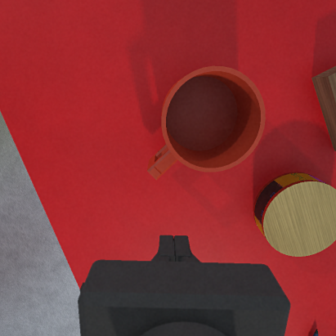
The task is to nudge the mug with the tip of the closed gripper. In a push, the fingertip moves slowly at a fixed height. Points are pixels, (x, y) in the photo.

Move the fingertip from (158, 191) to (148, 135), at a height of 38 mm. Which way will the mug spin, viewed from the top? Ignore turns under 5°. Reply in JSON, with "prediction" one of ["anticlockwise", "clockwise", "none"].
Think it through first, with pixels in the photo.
In the photo, it goes mostly up.
The center of mass is at (200, 121).
The push's line passes left of the center of mass.
Pushing up, left of the center of mass, turns it clockwise.
Answer: {"prediction": "clockwise"}
